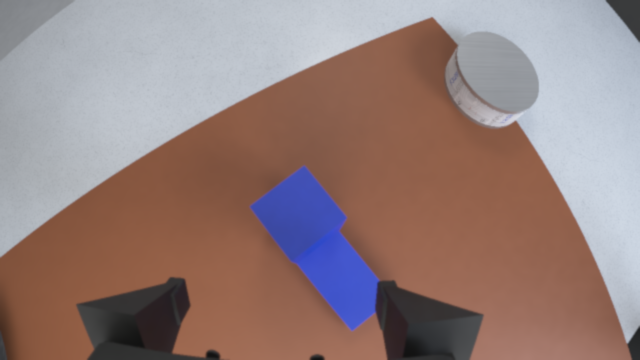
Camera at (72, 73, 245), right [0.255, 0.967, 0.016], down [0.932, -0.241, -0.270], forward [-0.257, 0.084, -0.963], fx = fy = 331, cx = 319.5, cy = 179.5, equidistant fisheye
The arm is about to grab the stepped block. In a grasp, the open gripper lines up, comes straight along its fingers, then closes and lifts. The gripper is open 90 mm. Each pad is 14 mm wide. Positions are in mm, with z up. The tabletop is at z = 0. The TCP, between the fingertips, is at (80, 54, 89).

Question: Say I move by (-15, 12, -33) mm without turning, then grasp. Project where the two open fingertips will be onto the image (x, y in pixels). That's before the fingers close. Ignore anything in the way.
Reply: (221, 259) and (377, 260)

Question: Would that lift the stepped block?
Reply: No.

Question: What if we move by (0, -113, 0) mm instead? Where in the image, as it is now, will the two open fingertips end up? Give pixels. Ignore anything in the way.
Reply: (34, 314) and (153, 342)

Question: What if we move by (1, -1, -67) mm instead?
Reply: (223, 289) and (356, 290)

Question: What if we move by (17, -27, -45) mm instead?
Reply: (181, 322) and (325, 329)

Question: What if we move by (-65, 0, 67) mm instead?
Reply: (97, 113) and (355, 101)
